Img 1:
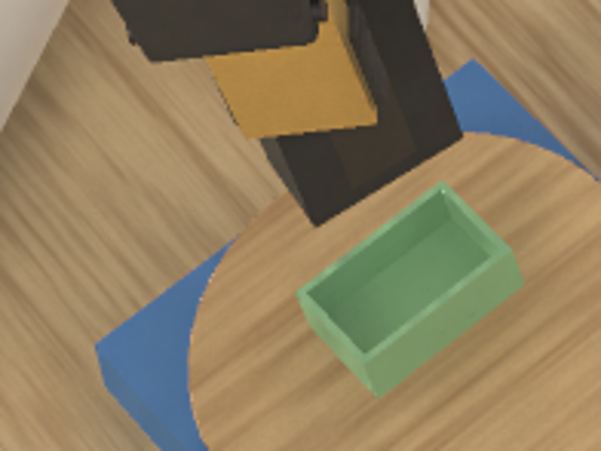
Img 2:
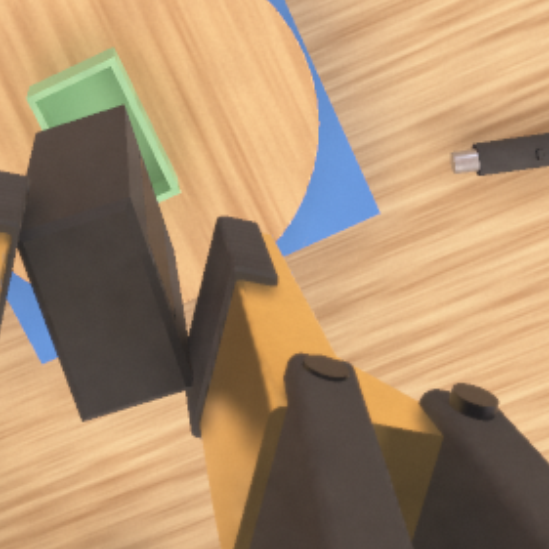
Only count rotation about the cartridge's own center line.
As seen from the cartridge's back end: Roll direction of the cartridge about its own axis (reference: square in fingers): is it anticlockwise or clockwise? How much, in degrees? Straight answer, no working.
Anticlockwise, 30°
